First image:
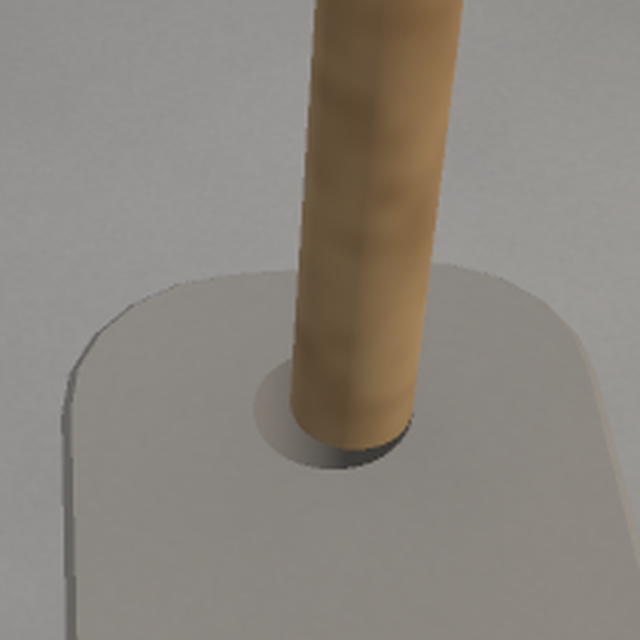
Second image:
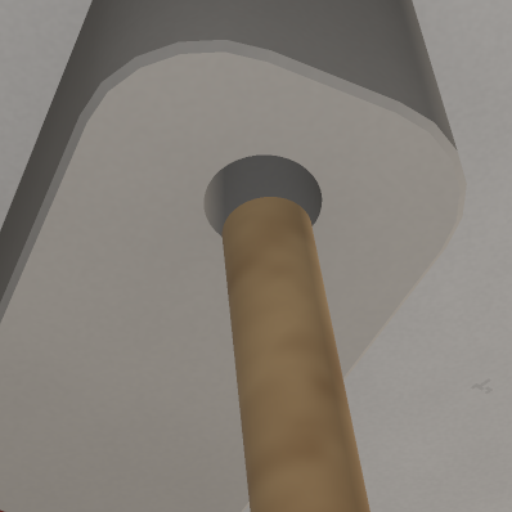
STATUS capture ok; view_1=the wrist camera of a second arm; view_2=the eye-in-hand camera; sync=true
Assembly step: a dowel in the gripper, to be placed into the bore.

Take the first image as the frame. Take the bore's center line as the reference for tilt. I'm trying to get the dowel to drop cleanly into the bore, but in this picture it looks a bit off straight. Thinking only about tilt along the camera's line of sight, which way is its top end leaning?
Away from the camera
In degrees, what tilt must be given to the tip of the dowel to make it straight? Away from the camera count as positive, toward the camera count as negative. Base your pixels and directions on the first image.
+2°
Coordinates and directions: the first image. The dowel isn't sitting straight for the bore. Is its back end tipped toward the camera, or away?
Away
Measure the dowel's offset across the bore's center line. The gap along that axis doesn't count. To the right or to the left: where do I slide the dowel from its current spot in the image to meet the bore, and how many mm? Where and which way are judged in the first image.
To the left, 1.1 mm
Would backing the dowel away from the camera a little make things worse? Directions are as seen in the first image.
No
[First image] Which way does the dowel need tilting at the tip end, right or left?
Right
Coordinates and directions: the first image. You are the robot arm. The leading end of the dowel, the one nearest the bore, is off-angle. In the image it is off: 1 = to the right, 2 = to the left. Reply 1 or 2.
2
